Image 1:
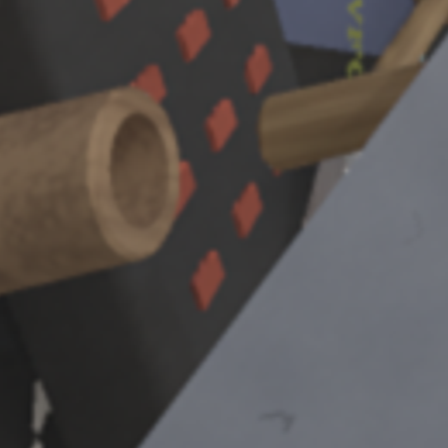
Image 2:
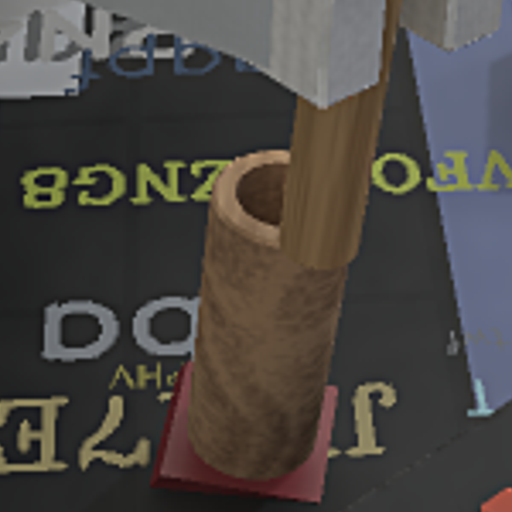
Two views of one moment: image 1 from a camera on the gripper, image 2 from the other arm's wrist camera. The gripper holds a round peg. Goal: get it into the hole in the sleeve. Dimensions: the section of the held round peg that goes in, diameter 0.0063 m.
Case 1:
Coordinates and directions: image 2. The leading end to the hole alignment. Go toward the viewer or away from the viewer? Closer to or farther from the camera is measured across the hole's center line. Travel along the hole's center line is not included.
Away

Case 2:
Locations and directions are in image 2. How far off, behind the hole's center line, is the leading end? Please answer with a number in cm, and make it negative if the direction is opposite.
-1.2
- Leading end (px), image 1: x=271, y=134
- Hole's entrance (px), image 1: x=140, y=169
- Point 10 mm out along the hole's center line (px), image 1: x=269, y=138
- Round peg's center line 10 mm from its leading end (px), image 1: x=384, y=108
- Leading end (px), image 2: x=318, y=245
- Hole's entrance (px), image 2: x=285, y=194
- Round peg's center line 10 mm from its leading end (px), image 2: x=333, y=145
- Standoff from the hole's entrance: 0.5 cm
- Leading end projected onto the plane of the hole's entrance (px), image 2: x=310, y=293
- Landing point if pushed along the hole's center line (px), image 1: x=213, y=148

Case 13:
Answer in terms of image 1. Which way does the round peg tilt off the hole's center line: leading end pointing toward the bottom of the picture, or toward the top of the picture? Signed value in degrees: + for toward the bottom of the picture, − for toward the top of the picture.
0
